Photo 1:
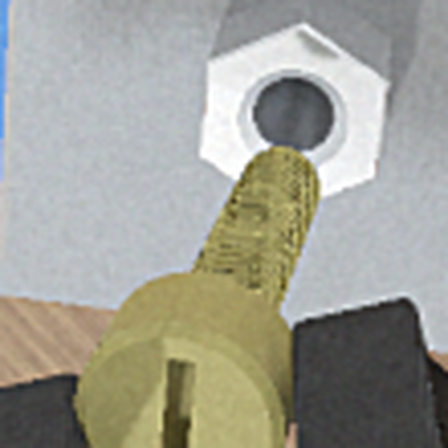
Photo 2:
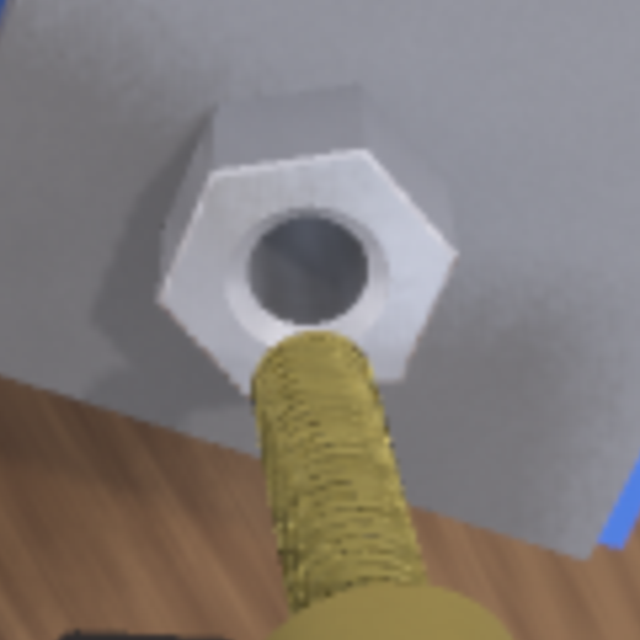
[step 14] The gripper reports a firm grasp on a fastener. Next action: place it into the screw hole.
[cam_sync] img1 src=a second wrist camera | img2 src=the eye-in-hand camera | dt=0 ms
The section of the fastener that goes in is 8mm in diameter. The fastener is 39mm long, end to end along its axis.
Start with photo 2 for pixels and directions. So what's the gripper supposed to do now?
Swing the fastener's rear end 6 degrees left and 3 degrees toward the camera, pivoting on its leading end. Then slide it straight in.
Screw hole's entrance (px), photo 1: (292, 121)
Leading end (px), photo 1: (281, 183)
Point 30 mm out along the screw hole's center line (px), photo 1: (265, 272)
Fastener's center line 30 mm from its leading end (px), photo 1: (206, 356)
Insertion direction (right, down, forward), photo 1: [0.09, -0.29, 0.95]
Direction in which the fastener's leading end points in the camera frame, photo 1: [0.20, -0.26, 0.94]
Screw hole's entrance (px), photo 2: (308, 281)
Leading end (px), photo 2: (311, 380)
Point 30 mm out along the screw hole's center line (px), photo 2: (316, 522)
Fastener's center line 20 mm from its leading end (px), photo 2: (353, 573)
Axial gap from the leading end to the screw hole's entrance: 13.8 mm
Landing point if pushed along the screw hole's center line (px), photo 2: (308, 281)
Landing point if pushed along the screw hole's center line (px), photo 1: (292, 121)
